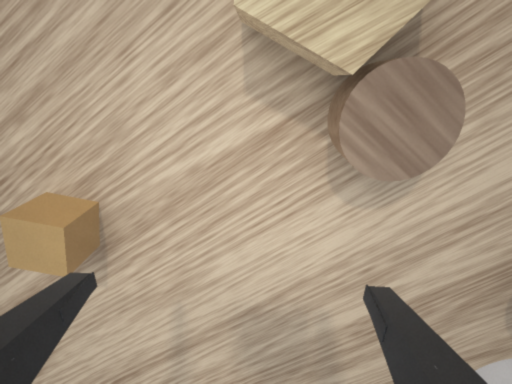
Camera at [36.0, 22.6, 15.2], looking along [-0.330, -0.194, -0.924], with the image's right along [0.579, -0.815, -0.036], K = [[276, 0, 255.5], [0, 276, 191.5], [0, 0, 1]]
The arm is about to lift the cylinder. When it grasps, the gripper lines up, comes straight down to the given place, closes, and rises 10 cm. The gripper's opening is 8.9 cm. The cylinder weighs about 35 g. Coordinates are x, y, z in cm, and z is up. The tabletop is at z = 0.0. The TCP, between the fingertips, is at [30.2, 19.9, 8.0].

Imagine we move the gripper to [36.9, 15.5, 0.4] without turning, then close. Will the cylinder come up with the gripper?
Yes

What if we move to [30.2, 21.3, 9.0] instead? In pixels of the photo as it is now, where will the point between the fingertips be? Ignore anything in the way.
[184, 286]

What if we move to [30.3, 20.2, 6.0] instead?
[230, 244]

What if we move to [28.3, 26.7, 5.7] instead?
[62, 188]

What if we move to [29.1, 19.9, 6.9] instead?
[217, 282]
